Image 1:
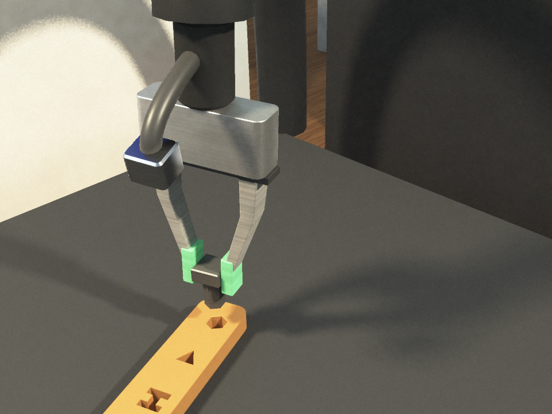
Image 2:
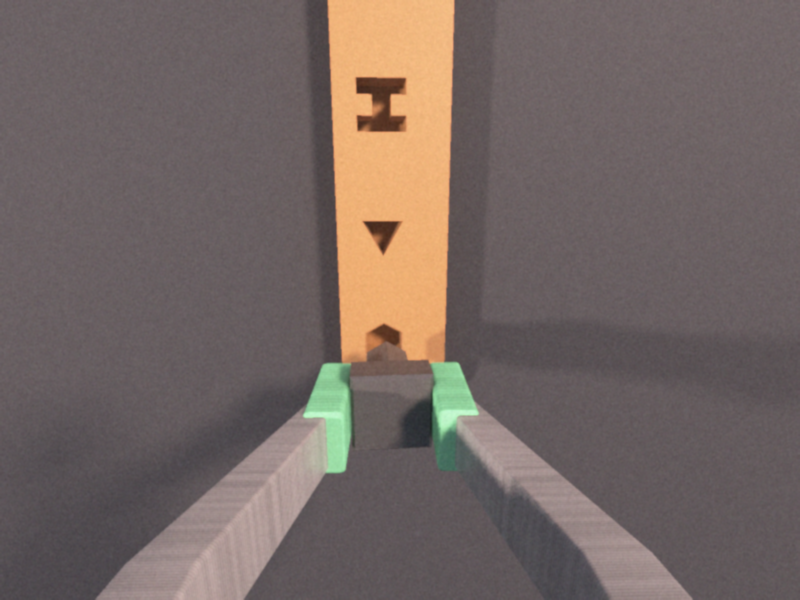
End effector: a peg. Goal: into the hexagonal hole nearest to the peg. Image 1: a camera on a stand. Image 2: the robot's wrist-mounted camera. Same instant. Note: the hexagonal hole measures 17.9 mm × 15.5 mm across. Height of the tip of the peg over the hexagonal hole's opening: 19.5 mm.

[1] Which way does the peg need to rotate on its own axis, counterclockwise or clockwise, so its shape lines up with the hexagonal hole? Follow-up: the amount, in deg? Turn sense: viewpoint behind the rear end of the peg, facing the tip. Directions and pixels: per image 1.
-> 0.0°
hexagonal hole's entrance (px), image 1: (216, 321)
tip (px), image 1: (215, 303)
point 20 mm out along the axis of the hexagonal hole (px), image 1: (215, 303)
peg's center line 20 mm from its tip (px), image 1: (213, 284)
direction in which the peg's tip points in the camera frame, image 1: [0.03, 0.86, 0.51]
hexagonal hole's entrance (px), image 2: (384, 343)
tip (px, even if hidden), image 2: (386, 361)
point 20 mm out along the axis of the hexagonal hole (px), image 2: (386, 361)
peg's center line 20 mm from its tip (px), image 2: (388, 384)
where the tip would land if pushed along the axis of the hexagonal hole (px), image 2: (384, 343)
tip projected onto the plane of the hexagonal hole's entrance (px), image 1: (216, 321)
